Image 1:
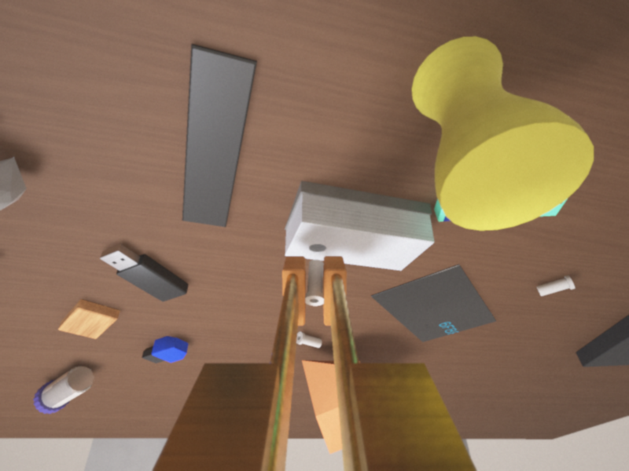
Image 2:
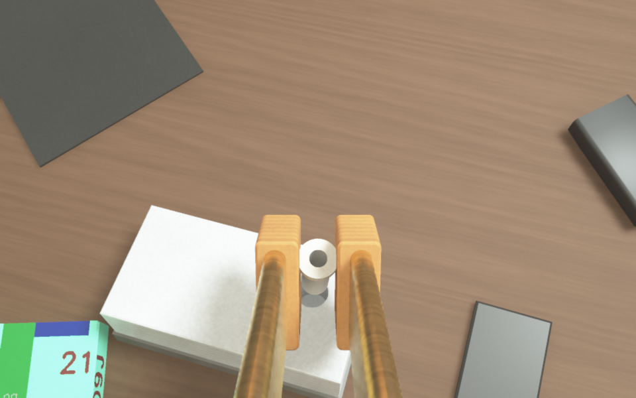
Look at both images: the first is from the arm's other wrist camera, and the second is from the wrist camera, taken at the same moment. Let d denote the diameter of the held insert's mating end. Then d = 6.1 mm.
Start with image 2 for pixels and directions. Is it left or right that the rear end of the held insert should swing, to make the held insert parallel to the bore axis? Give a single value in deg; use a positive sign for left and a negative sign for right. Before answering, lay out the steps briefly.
Tip at [314, 281]
10 mm back along its center line: [316, 269]
If it were straight, that would be at [314, 263]
The difference has a component of 1.9 px right
At about 4.76 px/mm, that's 1.9 / 4.76 = 0.4 mm
Its rear end leans asin(0.4 / 10) = 2° that way, so its tip points left
=> 2

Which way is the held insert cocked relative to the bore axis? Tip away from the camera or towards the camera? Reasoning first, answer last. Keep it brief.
Tip at [314, 281]
10 mm back along its center line: [316, 269]
If it were straight, that would be at [314, 263]
The difference has a component of 5.7 px towards the camera
At about 4.39 px/mm, that's 5.7 / 4.39 = 1.3 mm
Its rear end leans asin(1.3 / 10) = 7° that way, so its tip points away from the camera
=> Away
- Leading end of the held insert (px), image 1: [316, 263]
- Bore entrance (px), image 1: [317, 248]
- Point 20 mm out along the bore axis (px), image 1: [317, 292]
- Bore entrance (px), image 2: [312, 292]
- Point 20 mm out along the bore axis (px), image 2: [311, 256]
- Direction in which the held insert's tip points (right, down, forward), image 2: [-0.04, 0.38, 0.92]
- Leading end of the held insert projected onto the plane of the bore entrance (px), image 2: [314, 293]
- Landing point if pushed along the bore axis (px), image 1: [316, 248]

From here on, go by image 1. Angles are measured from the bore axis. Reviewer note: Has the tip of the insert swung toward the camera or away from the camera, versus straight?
The tip has swung 7° away from the camera.

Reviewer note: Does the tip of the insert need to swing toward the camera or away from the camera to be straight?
The tip needs to swing 7° toward the camera.
